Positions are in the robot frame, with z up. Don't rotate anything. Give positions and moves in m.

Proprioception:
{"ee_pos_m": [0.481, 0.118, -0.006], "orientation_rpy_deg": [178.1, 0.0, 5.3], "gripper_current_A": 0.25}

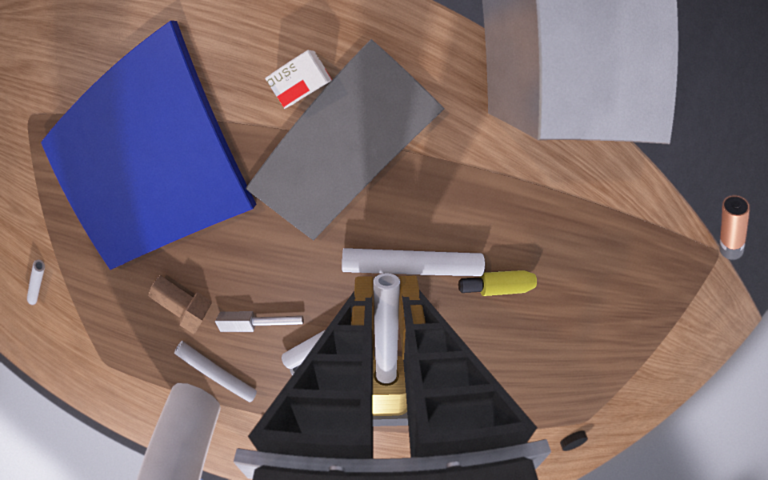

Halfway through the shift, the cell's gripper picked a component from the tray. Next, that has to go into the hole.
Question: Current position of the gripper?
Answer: [0.481, 0.118, -0.006]
